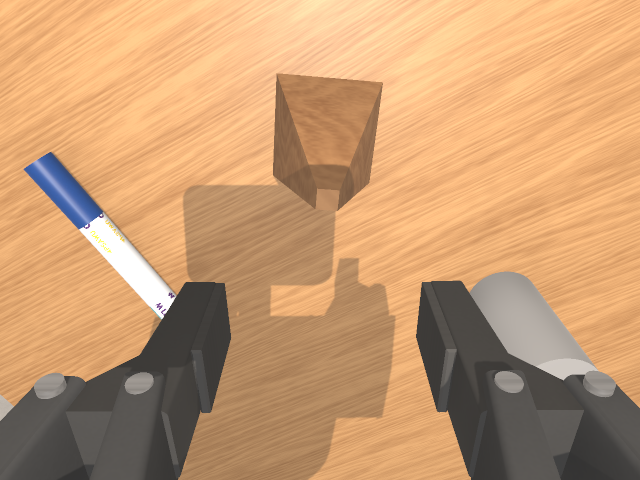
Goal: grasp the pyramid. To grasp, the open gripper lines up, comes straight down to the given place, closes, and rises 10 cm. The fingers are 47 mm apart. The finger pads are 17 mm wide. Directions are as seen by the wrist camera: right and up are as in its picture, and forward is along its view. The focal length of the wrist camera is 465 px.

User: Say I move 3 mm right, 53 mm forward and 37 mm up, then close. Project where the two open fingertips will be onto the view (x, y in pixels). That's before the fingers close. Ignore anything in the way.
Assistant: [267, 187] and [396, 186]

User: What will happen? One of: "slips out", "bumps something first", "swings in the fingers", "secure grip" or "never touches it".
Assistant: secure grip

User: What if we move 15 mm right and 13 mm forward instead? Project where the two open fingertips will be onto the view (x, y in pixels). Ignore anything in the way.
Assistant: [292, 303] and [463, 302]

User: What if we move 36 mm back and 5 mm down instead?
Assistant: [186, 372] and [463, 371]

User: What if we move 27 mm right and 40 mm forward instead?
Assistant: [334, 292] and [475, 291]
